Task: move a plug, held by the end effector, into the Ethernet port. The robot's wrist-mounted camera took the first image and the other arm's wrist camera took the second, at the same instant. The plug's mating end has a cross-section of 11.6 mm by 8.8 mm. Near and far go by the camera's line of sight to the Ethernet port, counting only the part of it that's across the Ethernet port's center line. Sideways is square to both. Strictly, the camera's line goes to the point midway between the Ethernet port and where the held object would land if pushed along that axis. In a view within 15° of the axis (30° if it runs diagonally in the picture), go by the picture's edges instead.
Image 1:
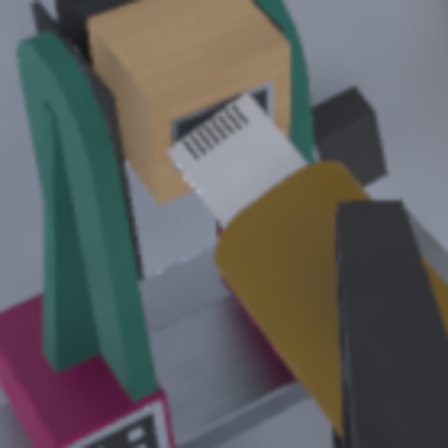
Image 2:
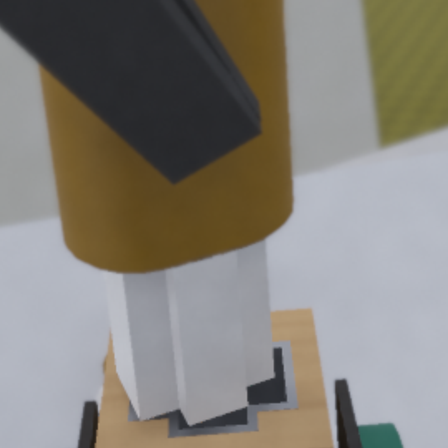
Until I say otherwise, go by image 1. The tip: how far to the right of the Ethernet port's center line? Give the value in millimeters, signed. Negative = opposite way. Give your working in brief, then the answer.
Tip at [215, 135], Ethernet port at [223, 126]
Gap along the axis ≈ 0.6 mm
Pushed straight in, it lands at [213, 132]
Its miss has a component of 11.8 px to the left
Scale that way ≈ 8.41 px/mm
Offset = 11.8 / 8.41 = 1.4 mm
Final answer: -1.4

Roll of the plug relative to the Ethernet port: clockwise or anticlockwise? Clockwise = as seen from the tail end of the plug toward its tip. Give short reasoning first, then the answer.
Across its tip, its midline runs from [175, 164] to [255, 107]
Matched to the Ethernet port, that would run from [172, 153] to [257, 118]
So it's rolled about 21° anticlockwise
Final answer: anticlockwise

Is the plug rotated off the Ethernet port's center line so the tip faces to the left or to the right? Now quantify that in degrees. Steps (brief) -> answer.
Tip at [215, 135]
20 mm back along its center line: [304, 246]
If it were straight, that would be at [303, 246]
The difference has a component of 1.0 px to the right
At about 9.11 px/mm, that's 1.0 / 9.11 = 0.1 mm
Its tail end leans asin(0.1 / 20) = 0° that way
Final answer: 0 degrees
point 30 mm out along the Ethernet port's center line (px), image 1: [360, 297]
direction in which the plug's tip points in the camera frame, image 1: [-0.55, -0.61, 0.57]
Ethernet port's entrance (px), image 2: [212, 379]
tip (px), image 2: [194, 377]
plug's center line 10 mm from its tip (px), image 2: [185, 275]
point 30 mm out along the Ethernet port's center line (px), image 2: [179, 48]
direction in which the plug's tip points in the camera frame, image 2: [0.07, 0.92, 0.38]
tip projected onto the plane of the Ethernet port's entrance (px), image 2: [195, 383]
